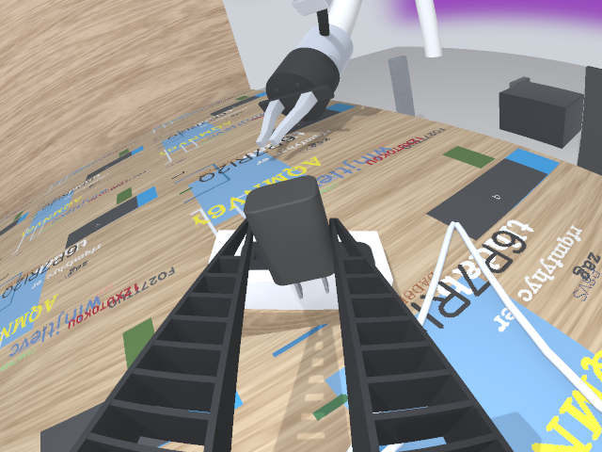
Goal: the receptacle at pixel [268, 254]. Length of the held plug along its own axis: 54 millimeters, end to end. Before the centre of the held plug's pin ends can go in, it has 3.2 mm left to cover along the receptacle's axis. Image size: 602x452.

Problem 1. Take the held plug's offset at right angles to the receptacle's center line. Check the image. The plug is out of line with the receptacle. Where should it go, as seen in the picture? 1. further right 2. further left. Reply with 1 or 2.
2

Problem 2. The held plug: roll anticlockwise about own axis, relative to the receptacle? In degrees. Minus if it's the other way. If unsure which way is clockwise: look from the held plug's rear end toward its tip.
0.0

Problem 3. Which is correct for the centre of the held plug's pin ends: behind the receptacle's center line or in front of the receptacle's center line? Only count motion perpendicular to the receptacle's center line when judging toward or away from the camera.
In front

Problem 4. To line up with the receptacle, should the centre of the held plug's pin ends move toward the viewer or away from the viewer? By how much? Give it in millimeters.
Away, 31.1 mm
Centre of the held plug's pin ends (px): [314, 291]
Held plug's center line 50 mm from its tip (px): [283, 202]
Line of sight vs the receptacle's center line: 50.4°
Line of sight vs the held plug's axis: 46.1°
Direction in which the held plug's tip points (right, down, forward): [0.26, 0.80, 0.54]
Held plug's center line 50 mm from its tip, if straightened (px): [320, 199]
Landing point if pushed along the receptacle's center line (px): [314, 296]
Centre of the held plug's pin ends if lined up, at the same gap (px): [268, 250]
